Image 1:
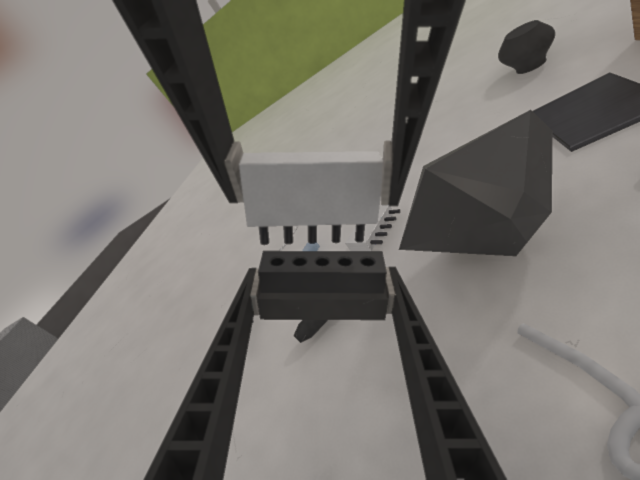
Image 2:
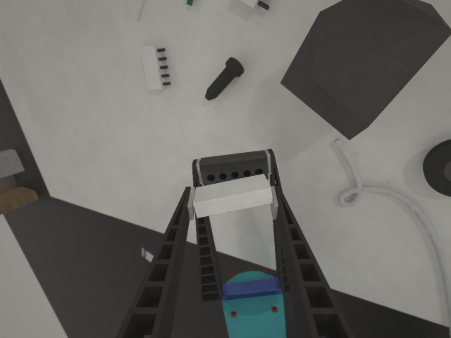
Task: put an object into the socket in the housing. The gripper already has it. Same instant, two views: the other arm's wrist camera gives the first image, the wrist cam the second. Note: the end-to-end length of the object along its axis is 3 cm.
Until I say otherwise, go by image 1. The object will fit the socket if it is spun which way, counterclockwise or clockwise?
clockwise
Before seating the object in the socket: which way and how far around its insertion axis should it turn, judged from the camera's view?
clockwise 5°
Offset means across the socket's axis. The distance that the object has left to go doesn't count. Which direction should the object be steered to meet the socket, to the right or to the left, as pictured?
It should be steered to the right.
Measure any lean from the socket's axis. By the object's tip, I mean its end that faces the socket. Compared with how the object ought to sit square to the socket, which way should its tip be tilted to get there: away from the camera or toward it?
Away from the camera
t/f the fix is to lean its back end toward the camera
true
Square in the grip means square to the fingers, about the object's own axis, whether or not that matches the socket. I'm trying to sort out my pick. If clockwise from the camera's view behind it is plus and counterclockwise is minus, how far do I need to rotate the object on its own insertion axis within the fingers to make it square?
11°
